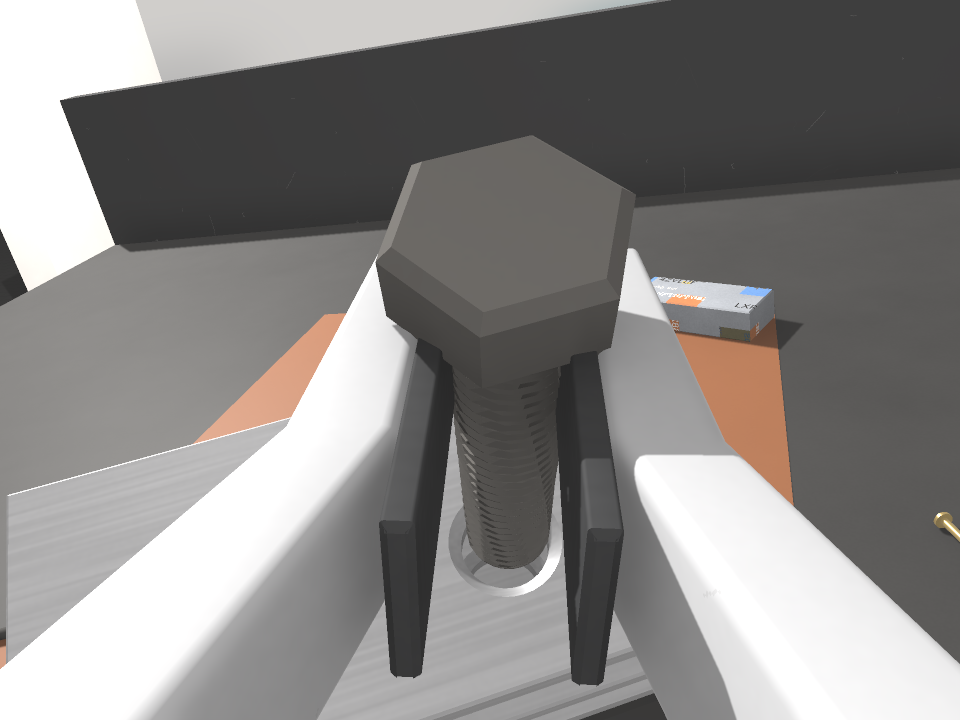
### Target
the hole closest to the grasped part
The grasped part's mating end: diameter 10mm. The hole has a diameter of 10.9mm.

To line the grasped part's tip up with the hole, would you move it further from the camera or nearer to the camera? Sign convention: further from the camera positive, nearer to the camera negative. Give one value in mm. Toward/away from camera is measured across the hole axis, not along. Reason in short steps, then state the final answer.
Tip at [508, 530], hole at [505, 540]
Gap along the axis ≈ 4.1 mm
Pushed straight in, it lands at [507, 543]
Its miss has a component of 2.4 px nearer to the camera
Scale that way ≈ 7.81 px/mm
Offset = 2.4 / 7.81 = 0.3 mm
Answer: 0.3
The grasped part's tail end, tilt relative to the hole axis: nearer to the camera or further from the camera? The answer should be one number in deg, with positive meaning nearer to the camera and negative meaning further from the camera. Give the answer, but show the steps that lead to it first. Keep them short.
Tip at [508, 530]
50 mm back along its center line: [508, 244]
If it were straight, that would be at [519, 244]
The difference has a component of 0.0 px further from the camera
At about 11.23 px/mm, that's 0.0 / 11.23 = 0.0 mm
Its tail end leans asin(0.0 / 50) = 0° that way
Answer: 0
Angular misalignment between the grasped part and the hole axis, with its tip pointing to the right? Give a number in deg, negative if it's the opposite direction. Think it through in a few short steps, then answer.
Tip at [508, 530]
50 mm back along its center line: [508, 244]
If it were straight, that would be at [519, 244]
The difference has a component of 11.1 px to the left
At about 14.93 px/mm, that's 11.1 / 14.93 = 0.7 mm
Its tail end leans asin(0.7 / 50) = 1° that way, so its tip points to the right
Answer: 1
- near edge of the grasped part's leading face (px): [506, 569]
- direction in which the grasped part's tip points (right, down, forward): [0.03, 0.56, 0.83]
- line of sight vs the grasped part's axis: 22 deg
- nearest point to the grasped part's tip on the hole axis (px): [505, 527]
